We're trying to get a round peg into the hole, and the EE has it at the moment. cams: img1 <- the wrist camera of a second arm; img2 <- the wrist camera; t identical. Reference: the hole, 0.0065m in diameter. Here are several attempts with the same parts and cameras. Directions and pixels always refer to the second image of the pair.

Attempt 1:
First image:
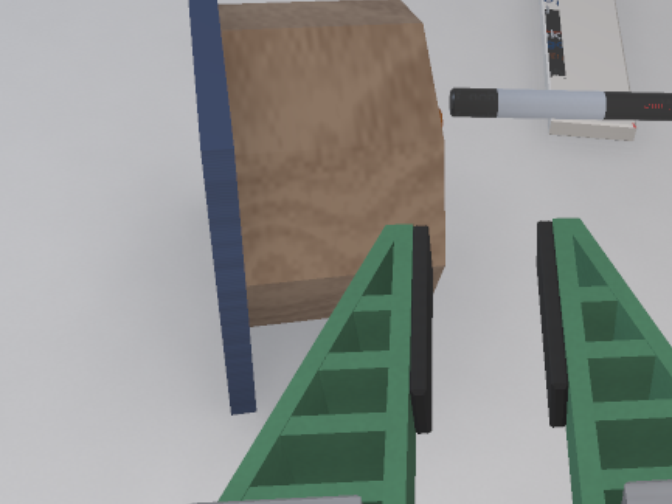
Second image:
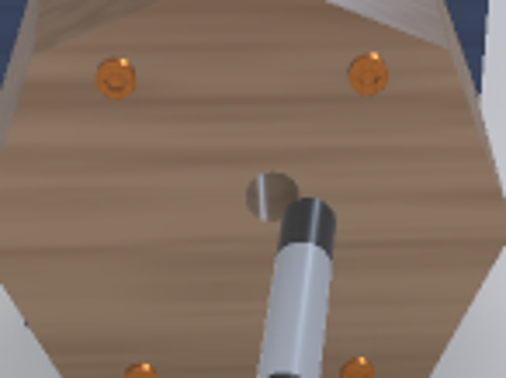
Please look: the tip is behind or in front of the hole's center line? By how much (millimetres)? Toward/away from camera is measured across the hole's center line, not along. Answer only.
1.9 mm in front

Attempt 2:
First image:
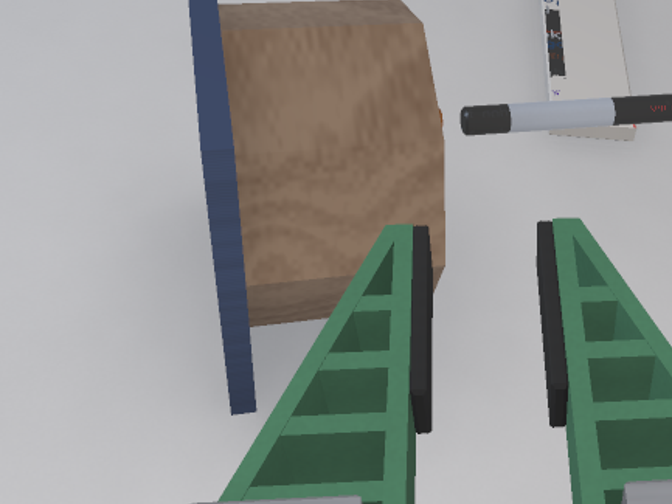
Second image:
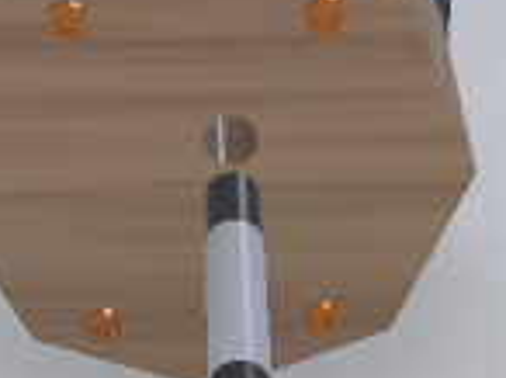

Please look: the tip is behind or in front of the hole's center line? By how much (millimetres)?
0.0 mm

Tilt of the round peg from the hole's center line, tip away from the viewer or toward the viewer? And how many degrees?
0°
